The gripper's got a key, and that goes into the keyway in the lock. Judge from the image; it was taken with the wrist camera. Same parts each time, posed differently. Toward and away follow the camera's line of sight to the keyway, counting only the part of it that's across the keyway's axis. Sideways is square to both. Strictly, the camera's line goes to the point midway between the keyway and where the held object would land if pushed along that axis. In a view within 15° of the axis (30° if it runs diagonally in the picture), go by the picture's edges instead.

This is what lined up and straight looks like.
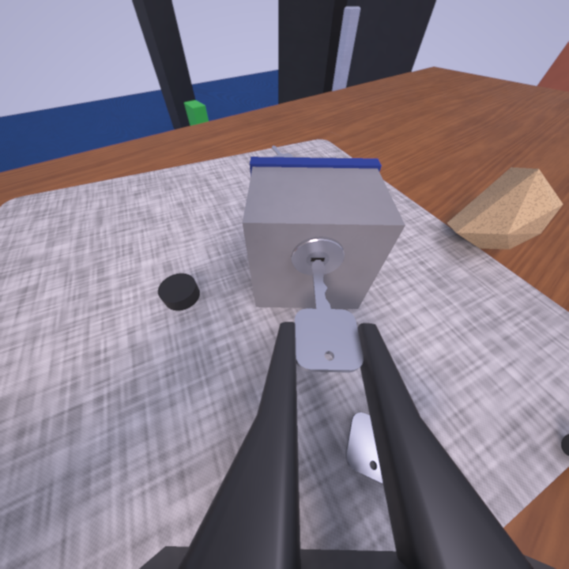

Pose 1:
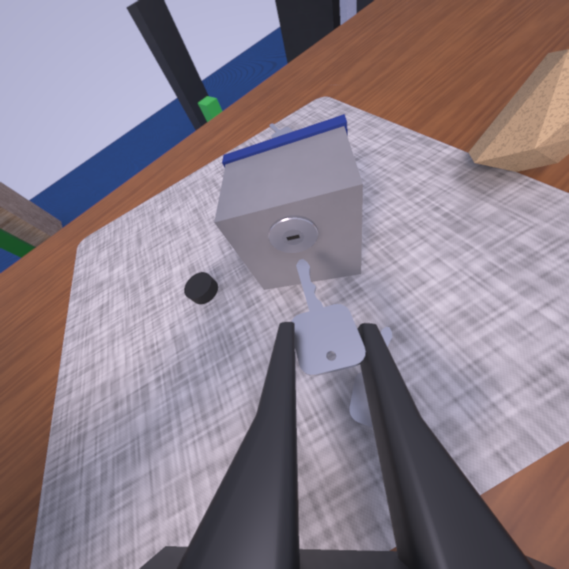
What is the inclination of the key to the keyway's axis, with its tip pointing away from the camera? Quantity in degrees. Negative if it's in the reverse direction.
3
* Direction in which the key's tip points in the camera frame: [-0.18, -0.81, 0.56]
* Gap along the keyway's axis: 17 mm

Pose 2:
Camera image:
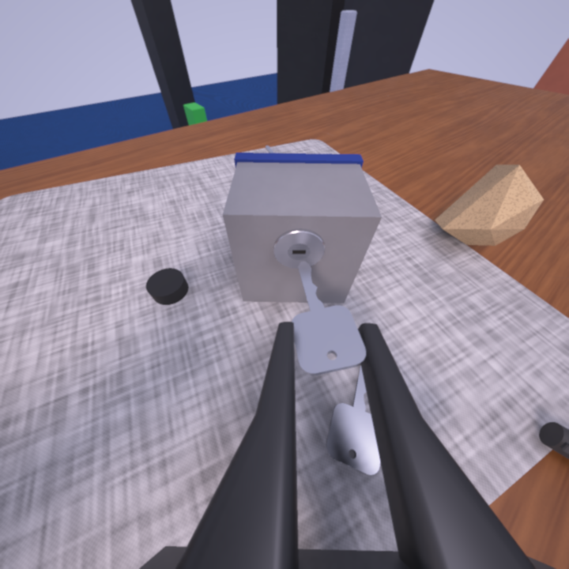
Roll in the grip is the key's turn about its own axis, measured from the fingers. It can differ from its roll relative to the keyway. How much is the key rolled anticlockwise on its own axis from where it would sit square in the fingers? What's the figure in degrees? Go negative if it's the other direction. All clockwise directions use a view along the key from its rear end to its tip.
10
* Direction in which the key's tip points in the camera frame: [-0.16, -0.79, 0.60]
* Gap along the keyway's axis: 7 mm

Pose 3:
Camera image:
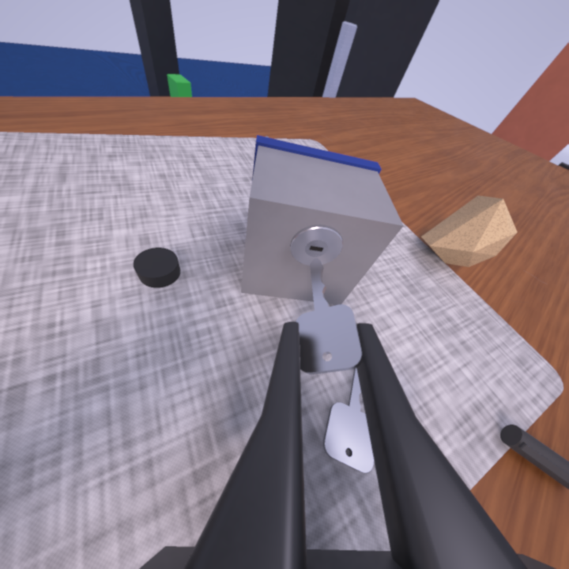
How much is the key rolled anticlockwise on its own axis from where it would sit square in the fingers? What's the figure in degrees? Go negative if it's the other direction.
29
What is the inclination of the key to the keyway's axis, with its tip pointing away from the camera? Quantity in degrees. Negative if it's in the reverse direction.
-2
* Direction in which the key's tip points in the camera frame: [-0.01, -0.82, 0.57]
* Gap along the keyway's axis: 7 mm

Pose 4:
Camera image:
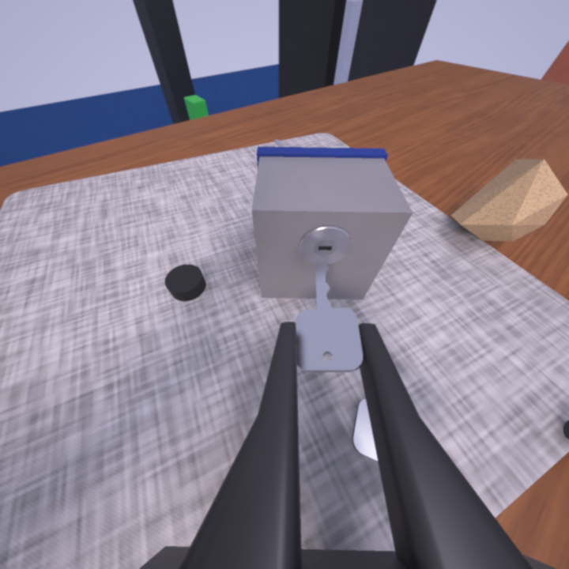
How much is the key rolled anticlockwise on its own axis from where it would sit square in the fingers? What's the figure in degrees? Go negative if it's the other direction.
14
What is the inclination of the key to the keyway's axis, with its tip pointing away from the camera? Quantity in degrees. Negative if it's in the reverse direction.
-1
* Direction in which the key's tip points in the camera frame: [0.06, -0.82, 0.56]
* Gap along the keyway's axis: 8 mm

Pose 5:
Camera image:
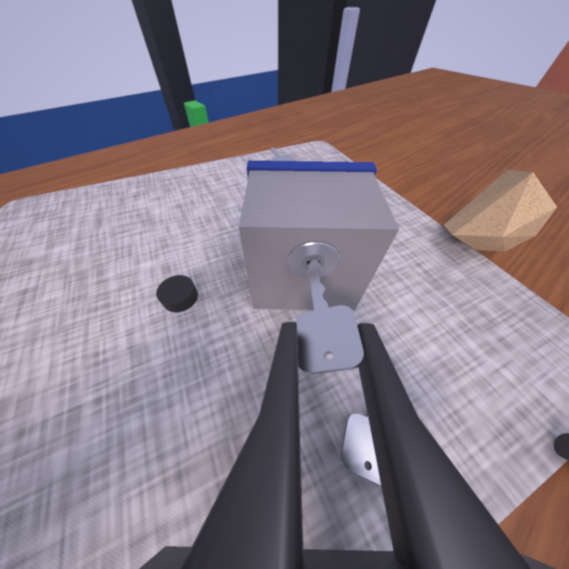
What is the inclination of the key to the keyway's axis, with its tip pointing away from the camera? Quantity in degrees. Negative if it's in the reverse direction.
-1
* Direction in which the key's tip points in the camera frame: [-0.03, -0.81, 0.59]
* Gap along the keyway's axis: 1 mm

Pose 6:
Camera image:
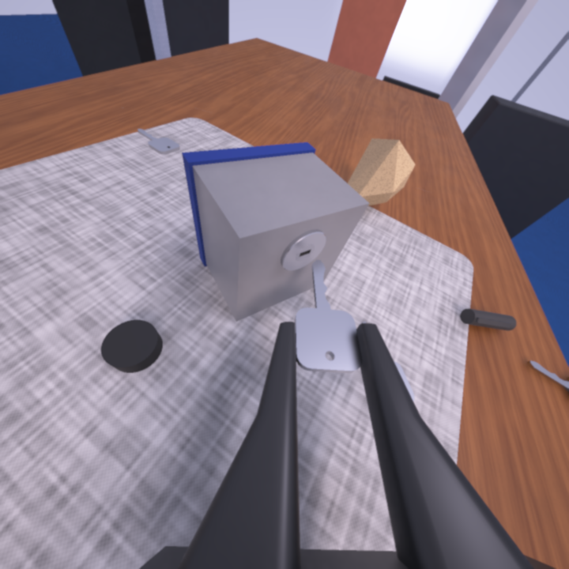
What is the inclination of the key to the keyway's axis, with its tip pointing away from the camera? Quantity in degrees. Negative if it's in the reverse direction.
23
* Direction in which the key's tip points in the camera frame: [0.02, -0.81, 0.59]
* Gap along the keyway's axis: 8 mm

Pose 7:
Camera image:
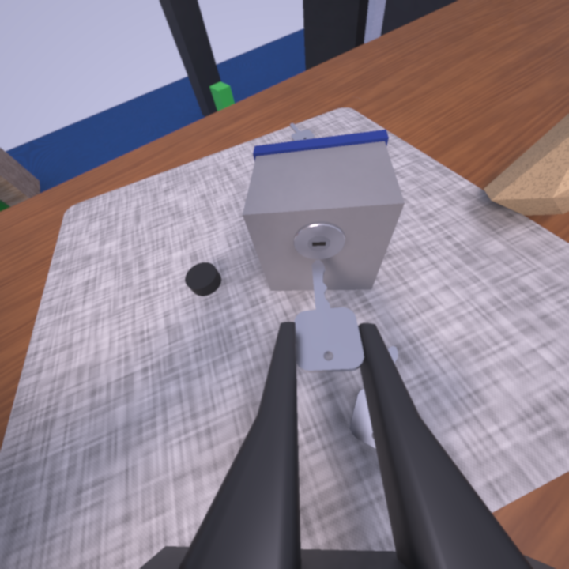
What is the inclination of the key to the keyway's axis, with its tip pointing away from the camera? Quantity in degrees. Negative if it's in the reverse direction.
5
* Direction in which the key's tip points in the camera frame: [0.02, -0.81, 0.59]
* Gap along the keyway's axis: 11 mm
